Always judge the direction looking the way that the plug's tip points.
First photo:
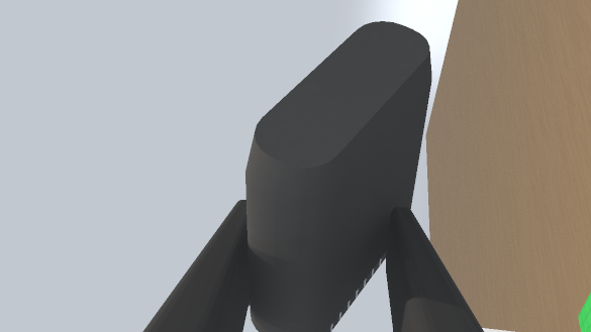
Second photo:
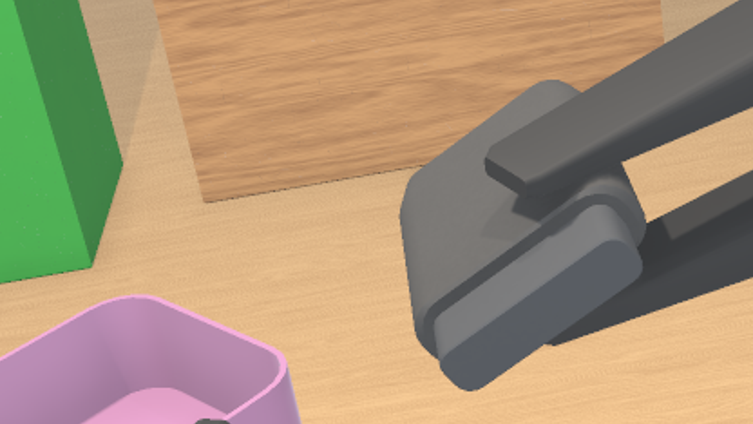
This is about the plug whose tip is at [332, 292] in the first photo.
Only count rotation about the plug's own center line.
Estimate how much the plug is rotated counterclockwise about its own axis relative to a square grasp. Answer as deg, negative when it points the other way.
-32
